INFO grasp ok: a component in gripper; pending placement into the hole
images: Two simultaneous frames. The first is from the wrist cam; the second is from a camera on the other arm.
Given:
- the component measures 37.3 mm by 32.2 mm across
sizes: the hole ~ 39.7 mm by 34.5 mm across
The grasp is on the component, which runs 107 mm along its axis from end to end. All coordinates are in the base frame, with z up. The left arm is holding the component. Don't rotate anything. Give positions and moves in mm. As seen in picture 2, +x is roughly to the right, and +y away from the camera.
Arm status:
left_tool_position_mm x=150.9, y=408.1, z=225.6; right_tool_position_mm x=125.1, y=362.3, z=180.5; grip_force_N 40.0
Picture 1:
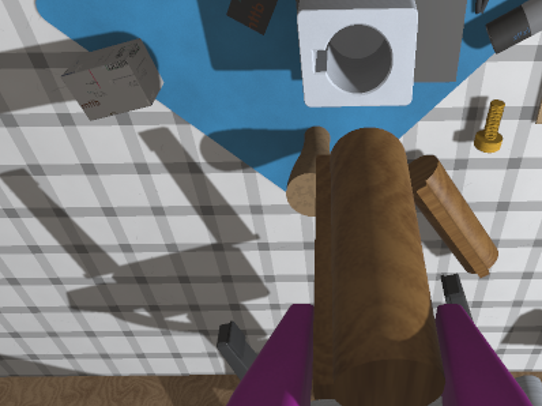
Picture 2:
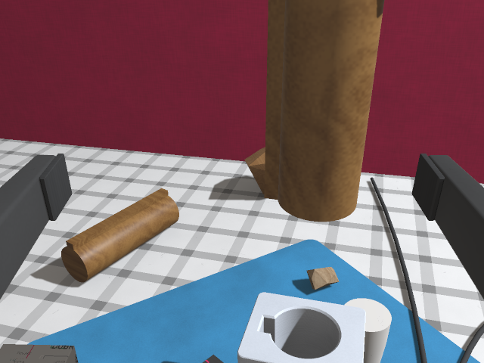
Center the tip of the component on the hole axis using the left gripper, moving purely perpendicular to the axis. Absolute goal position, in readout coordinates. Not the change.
x=149.3, y=416.4, z=225.6
